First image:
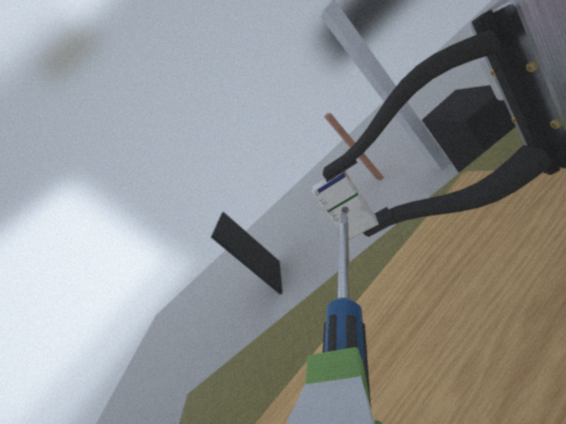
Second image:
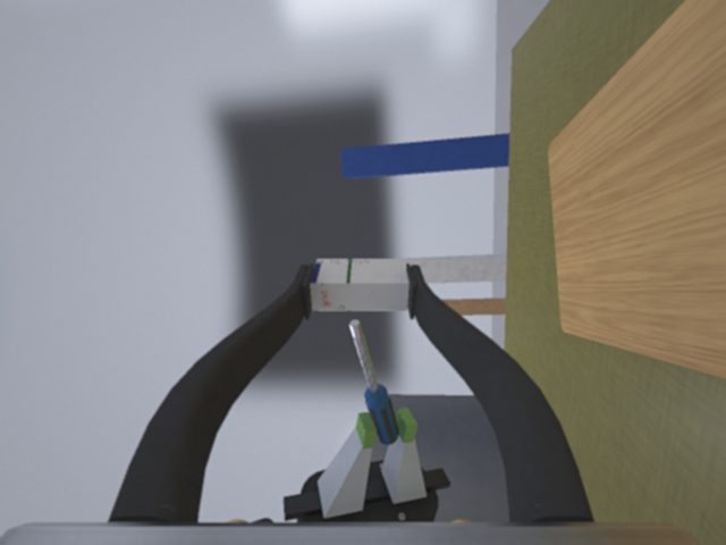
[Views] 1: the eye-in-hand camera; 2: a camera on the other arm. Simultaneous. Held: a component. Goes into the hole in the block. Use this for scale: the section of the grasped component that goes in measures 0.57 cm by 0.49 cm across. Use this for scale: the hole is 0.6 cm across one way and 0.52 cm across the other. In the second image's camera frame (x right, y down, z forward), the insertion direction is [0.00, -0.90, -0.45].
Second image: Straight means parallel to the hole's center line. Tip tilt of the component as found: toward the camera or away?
As found, the tip is tilted 9° toward the camera.
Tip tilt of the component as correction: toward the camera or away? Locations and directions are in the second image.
As correction, the tip should be tilted 9° away from the camera.
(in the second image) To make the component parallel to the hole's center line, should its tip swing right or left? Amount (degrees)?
Right, 11 deg
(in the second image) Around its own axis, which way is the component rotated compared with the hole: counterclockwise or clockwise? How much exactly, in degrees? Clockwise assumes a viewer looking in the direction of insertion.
Can't tell exactly from this view: probably between 14 deg clockwise and 14 deg counterclockwise. I'd look again from closer, or from another side.
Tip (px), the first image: [343, 215]
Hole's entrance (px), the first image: [345, 210]
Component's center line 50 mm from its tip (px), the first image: [343, 281]
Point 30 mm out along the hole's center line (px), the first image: [347, 231]
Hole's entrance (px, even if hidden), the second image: [361, 298]
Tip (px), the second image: [354, 322]
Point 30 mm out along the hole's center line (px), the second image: [361, 344]
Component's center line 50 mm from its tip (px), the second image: [371, 379]
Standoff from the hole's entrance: 15 mm
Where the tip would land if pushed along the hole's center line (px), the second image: [354, 298]
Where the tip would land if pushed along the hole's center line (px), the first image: [342, 206]
